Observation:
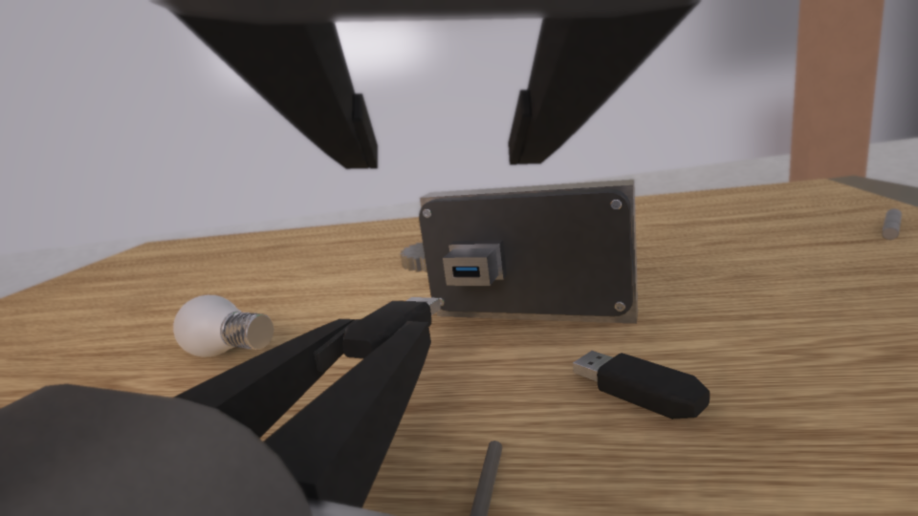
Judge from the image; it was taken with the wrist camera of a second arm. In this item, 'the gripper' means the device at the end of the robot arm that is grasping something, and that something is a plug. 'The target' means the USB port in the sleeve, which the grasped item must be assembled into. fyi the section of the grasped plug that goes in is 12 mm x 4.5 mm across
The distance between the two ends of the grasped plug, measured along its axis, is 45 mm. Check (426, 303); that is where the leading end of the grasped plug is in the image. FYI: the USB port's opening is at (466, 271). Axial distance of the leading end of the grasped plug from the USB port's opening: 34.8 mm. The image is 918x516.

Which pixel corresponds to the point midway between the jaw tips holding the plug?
(385, 328)

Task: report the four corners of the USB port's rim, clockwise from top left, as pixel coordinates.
(451, 266), (479, 266), (480, 277), (453, 277)

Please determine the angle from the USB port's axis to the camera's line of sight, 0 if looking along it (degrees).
28.8

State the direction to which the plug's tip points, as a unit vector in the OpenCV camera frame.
[0.40, -0.23, 0.89]

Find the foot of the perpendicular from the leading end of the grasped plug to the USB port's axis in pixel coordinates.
(434, 303)

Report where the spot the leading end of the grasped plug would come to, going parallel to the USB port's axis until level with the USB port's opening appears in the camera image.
(458, 271)

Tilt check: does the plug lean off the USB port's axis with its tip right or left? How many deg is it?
2.8 deg right

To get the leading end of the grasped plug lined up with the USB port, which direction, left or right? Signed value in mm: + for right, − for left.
3.5

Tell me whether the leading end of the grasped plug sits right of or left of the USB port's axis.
Left

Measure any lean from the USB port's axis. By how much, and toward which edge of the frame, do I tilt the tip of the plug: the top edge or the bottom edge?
5.0° toward the top edge

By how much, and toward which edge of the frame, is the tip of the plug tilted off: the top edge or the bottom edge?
5.0° toward the bottom edge

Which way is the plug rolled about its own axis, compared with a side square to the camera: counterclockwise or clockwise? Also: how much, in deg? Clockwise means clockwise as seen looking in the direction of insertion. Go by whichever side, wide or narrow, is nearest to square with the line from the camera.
31.7 deg clockwise

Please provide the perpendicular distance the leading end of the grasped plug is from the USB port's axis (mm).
3.5
